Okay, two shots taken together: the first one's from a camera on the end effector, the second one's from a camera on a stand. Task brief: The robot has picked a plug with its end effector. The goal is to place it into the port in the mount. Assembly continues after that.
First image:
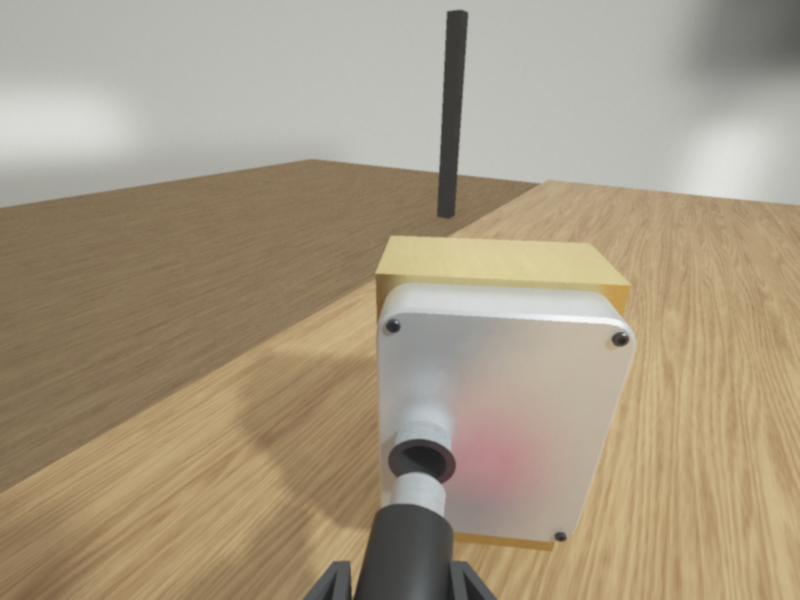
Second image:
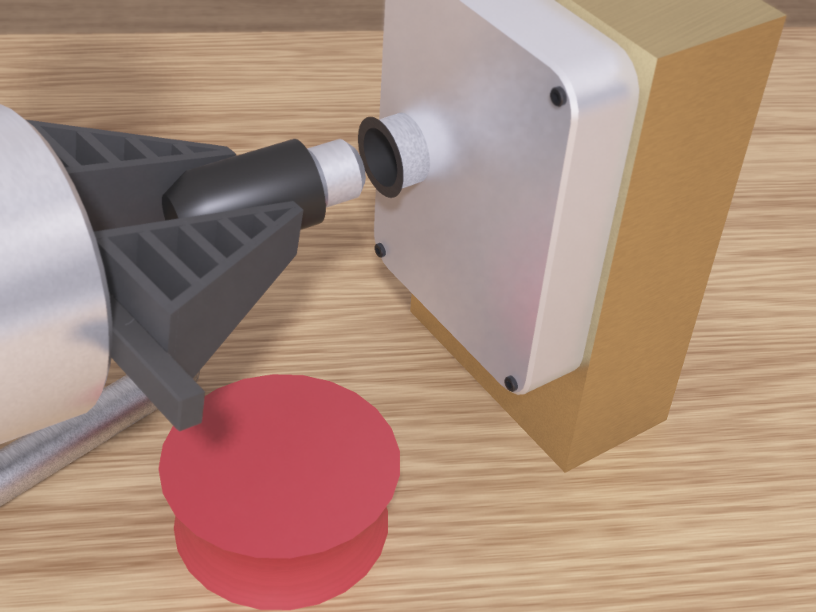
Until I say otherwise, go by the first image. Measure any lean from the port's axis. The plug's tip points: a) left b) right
b
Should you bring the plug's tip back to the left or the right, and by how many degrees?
The left, 5°
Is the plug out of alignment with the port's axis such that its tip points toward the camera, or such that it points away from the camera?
Toward
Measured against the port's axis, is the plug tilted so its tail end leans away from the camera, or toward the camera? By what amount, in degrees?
2 degrees away
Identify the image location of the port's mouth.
(421, 463)
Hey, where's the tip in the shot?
(420, 484)
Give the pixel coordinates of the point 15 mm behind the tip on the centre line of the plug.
(412, 533)
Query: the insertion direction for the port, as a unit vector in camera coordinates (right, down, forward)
[0.11, -0.45, 0.89]
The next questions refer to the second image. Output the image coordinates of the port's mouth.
(380, 157)
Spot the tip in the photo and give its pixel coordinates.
(355, 166)
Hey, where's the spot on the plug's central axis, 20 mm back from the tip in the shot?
(284, 188)
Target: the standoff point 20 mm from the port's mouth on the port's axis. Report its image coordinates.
(313, 180)
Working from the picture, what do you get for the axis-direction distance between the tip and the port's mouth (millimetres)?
7.5
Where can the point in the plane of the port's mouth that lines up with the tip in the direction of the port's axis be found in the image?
(380, 157)
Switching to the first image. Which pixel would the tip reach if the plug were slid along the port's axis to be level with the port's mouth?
(421, 463)
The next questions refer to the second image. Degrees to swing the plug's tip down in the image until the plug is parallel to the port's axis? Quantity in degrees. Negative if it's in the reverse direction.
-1
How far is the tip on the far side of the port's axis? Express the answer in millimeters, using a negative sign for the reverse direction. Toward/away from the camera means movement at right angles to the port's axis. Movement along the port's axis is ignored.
0.0
